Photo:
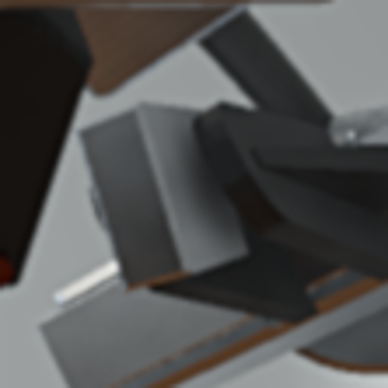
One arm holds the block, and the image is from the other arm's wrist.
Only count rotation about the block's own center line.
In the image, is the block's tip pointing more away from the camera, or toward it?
Toward
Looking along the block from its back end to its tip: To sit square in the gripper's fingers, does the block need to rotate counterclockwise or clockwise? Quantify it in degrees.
13 degrees clockwise
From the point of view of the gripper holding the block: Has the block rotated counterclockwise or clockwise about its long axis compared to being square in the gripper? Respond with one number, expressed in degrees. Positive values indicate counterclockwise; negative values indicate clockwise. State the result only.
+13
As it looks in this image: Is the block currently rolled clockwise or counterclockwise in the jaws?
Clockwise
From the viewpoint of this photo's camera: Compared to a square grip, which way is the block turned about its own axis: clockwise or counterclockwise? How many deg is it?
13 degrees clockwise
